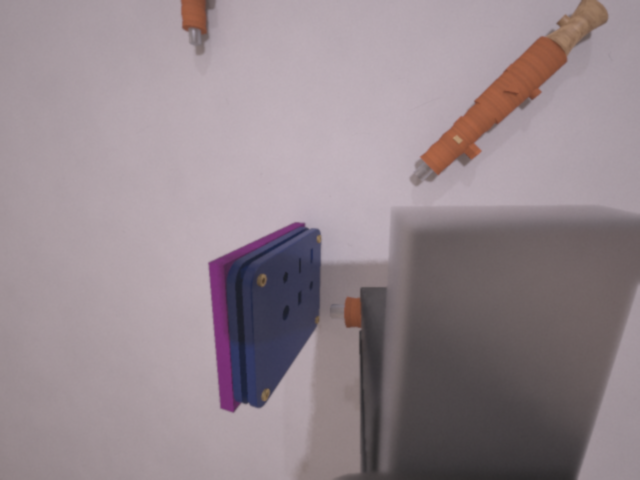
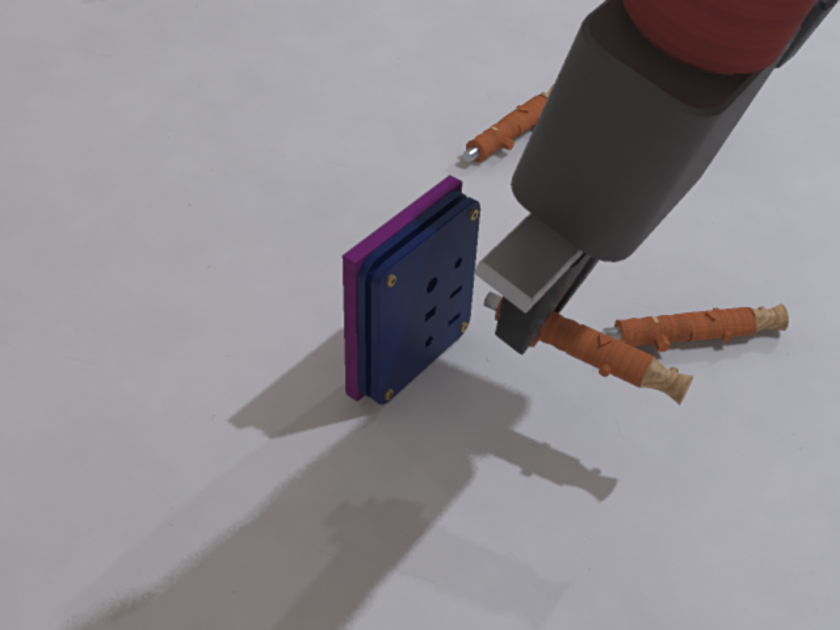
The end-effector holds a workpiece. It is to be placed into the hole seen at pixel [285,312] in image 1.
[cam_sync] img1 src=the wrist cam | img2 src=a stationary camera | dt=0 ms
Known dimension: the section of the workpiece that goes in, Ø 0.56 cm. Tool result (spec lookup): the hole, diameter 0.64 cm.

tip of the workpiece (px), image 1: (331, 311)
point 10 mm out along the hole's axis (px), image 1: (308, 317)
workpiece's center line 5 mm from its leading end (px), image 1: (344, 312)
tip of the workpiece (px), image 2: (487, 298)
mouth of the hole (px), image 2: (432, 285)
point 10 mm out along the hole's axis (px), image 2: (454, 297)
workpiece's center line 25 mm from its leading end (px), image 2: (551, 328)
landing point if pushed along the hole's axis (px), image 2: (441, 273)
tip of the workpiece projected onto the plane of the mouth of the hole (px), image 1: (283, 302)
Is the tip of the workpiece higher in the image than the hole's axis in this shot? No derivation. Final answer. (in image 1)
yes
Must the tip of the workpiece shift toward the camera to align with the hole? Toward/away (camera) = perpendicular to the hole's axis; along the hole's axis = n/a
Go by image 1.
no
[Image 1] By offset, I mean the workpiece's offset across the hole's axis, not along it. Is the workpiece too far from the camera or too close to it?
Too close to the camera, by 4.3 mm.
